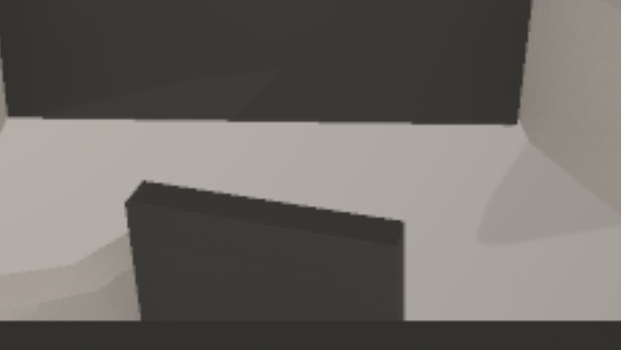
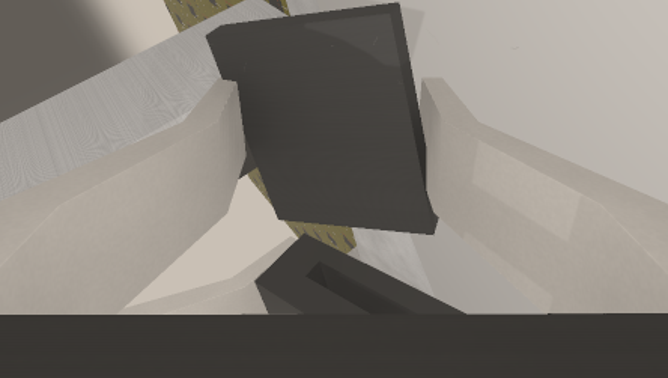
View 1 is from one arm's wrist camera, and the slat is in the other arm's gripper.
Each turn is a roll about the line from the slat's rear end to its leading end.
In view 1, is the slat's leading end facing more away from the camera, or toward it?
Toward
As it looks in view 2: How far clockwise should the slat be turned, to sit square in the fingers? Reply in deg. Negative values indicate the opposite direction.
-23.1
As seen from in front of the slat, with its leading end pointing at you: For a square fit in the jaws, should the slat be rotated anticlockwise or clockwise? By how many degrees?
Clockwise, 23.1°
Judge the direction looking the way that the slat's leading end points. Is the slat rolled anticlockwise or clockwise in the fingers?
Clockwise
